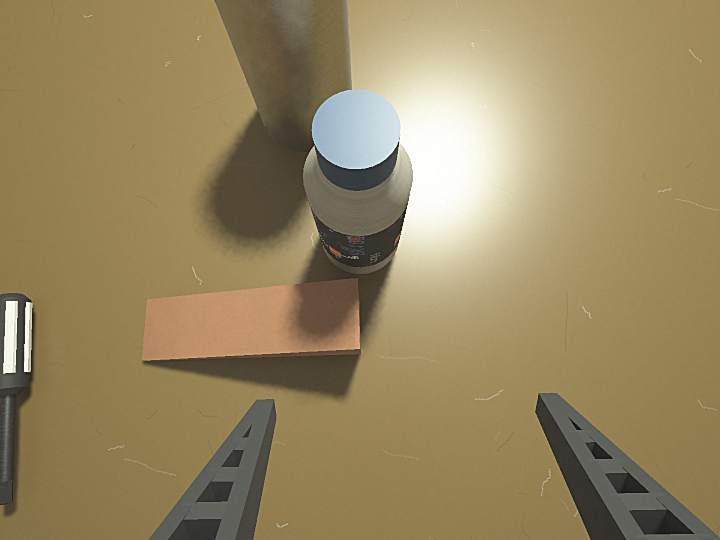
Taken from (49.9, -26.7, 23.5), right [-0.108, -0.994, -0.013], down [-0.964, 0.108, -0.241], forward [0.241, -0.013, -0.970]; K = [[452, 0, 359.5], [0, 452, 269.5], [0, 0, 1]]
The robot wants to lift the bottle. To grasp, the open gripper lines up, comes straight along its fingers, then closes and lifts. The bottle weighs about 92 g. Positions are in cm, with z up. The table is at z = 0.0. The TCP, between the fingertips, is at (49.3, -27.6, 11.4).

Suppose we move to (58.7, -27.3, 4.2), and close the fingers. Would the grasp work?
Yes.
